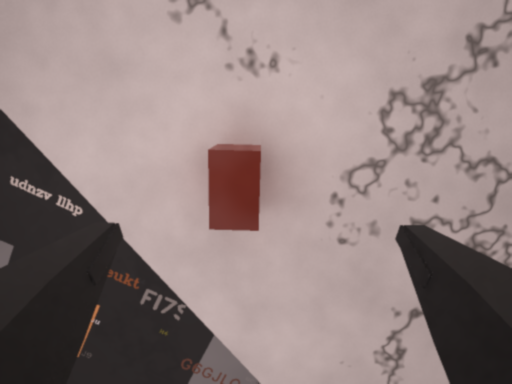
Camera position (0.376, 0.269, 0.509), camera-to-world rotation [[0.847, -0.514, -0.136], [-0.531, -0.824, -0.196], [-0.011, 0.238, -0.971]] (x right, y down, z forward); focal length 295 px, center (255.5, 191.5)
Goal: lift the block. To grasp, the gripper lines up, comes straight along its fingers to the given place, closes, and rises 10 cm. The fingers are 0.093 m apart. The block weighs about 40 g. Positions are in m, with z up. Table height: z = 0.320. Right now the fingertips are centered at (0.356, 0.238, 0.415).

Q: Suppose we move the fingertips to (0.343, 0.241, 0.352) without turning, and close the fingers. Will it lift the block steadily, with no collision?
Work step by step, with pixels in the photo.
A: Open fingertips: (152, 195) and (321, 196)
Their height above the table: 0.032 m
Way in: clear.
The fingers overlap it by 0.007 m from their tips.
Width at the pads: 0.026 m
Once gripped, the pads press on it head-on.
Weight: about 40 g
Center of mass: (236, 184)
The pads can hold that.
Answer: Yes.
